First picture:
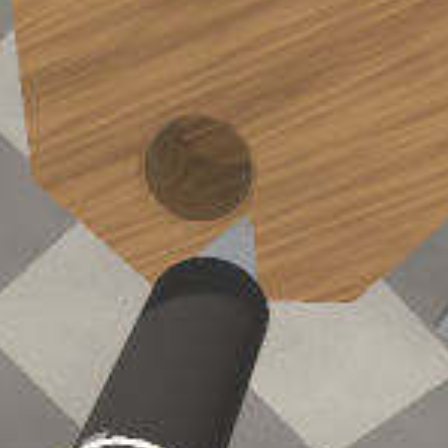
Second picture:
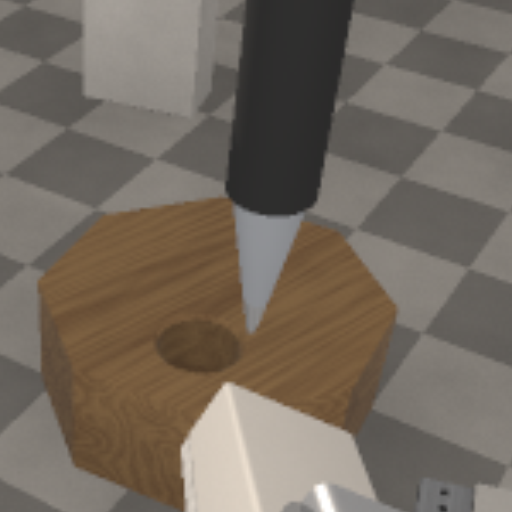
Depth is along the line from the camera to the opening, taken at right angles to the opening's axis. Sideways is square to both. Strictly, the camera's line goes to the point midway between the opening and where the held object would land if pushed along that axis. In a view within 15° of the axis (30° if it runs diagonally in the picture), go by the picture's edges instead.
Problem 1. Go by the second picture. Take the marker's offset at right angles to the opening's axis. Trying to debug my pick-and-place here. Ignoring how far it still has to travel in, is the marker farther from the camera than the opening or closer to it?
Closer
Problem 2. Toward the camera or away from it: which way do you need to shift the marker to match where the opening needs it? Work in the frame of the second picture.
Away
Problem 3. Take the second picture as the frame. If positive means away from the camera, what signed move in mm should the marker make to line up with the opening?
+1.9 mm
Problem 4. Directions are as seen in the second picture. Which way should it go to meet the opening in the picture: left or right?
Left
